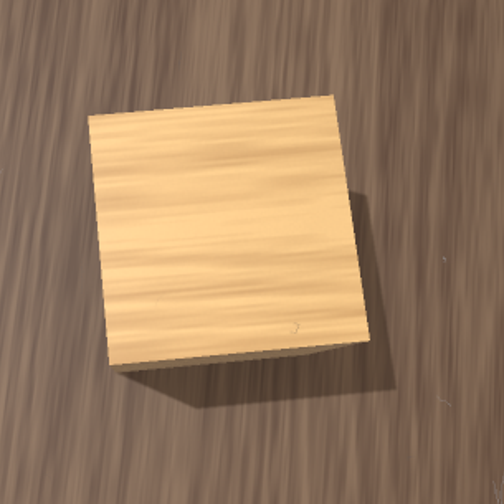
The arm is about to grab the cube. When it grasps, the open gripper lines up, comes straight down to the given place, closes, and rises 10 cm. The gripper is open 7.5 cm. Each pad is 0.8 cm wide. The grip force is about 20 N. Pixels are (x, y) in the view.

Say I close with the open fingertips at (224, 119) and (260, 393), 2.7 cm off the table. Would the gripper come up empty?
No
